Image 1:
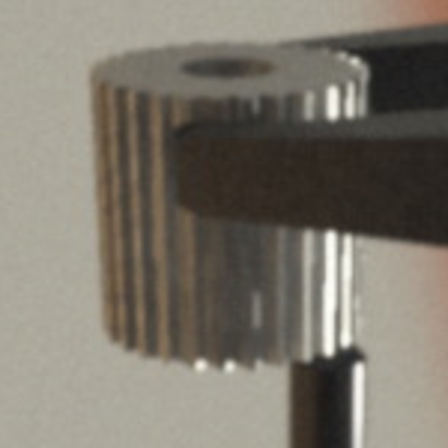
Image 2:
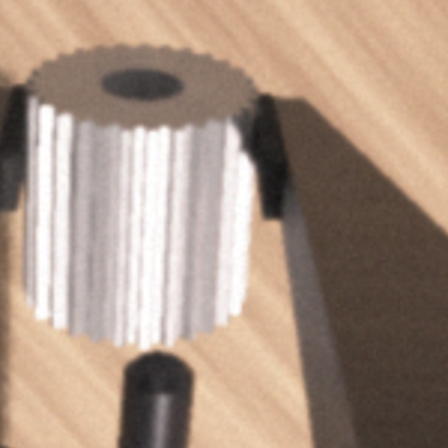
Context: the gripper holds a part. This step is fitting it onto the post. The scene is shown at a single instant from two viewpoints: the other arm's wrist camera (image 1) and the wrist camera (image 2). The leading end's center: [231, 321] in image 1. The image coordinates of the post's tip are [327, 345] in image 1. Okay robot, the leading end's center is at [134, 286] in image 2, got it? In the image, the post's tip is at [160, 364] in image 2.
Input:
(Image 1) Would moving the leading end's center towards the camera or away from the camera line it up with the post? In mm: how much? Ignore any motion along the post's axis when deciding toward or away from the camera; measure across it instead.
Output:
away, 3 mm
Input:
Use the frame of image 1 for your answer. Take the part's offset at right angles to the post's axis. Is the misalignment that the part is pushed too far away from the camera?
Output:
No
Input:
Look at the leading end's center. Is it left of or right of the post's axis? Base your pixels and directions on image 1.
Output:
left
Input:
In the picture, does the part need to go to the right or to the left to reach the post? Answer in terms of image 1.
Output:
It needs to go to the right.
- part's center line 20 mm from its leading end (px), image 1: [228, 82]
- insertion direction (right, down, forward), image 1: [0.00, 0.92, 0.39]
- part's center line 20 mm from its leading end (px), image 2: [141, 95]
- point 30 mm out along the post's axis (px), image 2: [187, 62]
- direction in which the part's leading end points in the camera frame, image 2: [-0.04, 0.95, 0.31]
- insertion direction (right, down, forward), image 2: [-0.08, 0.95, 0.31]
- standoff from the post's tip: 3 mm
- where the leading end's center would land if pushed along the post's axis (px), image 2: [131, 315]
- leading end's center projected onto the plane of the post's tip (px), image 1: [232, 356]
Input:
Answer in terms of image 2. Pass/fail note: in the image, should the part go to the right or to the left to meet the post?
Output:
To the right
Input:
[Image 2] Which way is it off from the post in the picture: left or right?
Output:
Left
